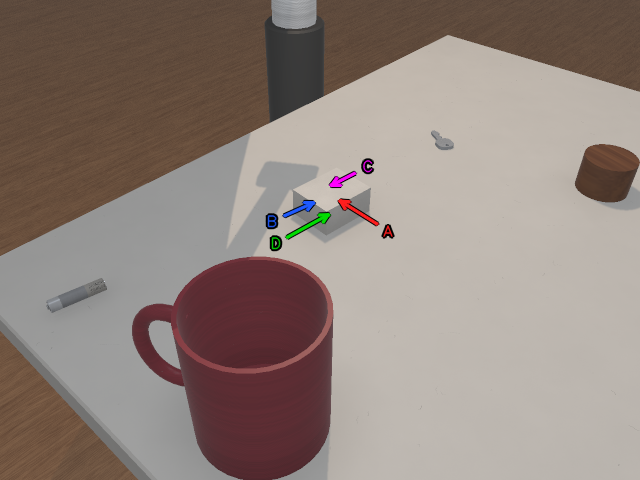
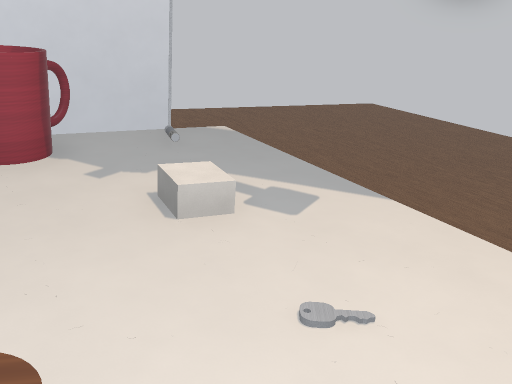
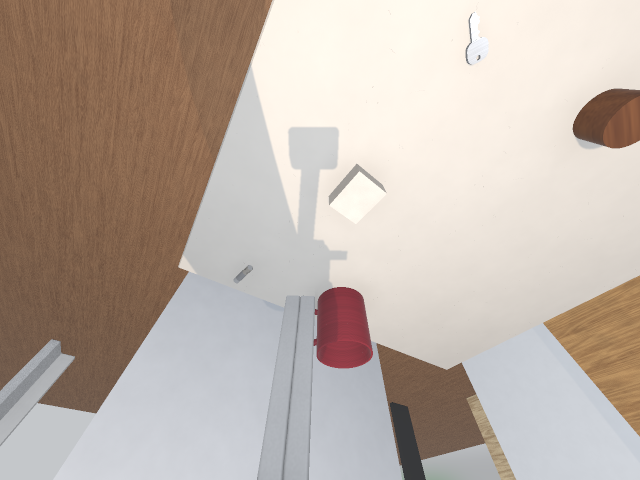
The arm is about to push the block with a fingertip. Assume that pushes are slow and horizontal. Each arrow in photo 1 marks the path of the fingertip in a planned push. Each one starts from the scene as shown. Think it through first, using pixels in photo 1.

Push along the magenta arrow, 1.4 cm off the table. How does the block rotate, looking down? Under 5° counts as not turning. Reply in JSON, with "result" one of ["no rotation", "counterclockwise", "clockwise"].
Center of mass: (331, 200)
Path: (354, 173) to (331, 185)
Looking along the push, its line passes 1.7 cm right of the center of mass.
Pushing on the right turns it counterclockwise.
Answer: {"result": "counterclockwise"}

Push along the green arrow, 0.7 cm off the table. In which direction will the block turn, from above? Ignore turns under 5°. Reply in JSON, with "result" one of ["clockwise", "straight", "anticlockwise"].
Center of mass: (331, 200)
Path: (287, 237) to (328, 214)
Looking along the push, its line passes 0.8 cm right of the center of mass.
Pushing on the right turns it counterclockwise.
Answer: {"result": "anticlockwise"}
